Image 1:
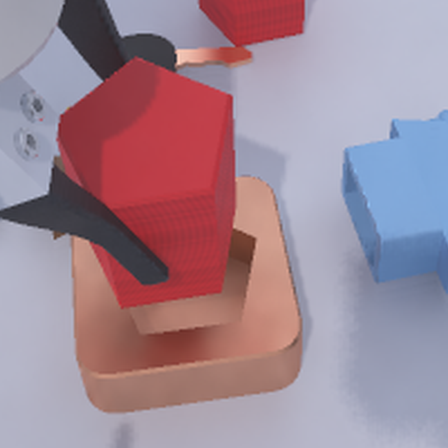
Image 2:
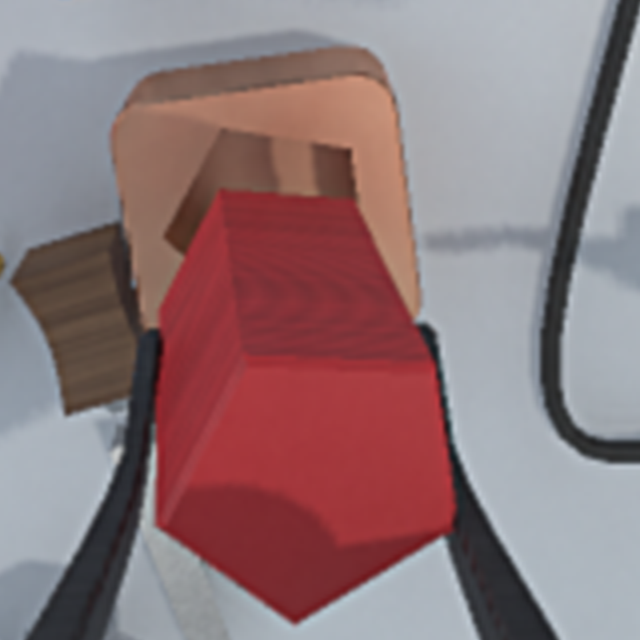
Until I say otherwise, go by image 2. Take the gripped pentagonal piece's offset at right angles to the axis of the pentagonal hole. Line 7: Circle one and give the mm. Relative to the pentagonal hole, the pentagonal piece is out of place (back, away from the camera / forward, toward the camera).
Back, away from the camera, 4.0 mm
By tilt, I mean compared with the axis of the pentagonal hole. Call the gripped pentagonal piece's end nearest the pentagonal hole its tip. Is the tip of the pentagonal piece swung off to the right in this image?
No.
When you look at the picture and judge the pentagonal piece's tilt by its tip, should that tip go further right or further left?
The tip should go further right.
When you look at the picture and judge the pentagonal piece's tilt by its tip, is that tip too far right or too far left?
The tip is too far left.
